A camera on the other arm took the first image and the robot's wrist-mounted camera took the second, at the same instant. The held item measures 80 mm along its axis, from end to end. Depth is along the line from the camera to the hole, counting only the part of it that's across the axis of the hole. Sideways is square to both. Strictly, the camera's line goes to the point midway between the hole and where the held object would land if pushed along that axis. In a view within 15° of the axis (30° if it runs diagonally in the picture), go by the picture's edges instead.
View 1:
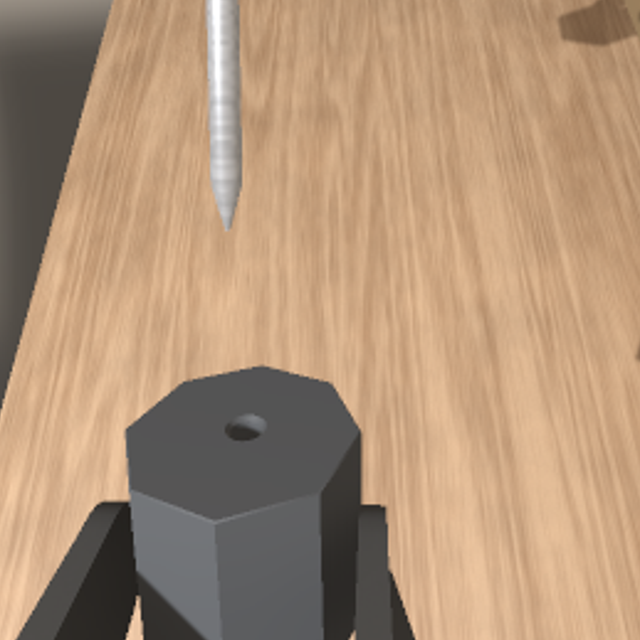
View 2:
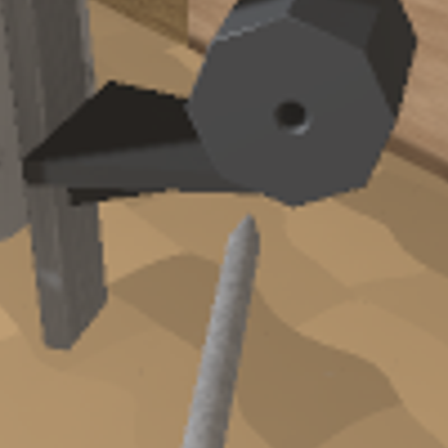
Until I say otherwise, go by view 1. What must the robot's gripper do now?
Tilt the held item's back end 6.9° towards the camera, pivoting on its tip. Shift the held item 1 mm right and 1 mm towards the camera. Then push it straight in.
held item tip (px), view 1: (227, 230)
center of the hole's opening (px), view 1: (245, 427)
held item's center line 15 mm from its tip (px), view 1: (225, 119)
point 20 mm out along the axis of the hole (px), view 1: (238, 299)
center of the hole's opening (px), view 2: (292, 117)
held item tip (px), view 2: (250, 215)
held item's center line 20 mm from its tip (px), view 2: (231, 307)
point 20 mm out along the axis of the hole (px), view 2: (264, 183)
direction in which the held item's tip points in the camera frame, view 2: [0.03, -0.35, 0.94]
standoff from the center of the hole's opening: 30 mm
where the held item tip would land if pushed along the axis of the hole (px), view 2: (294, 111)
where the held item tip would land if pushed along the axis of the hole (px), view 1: (238, 425)
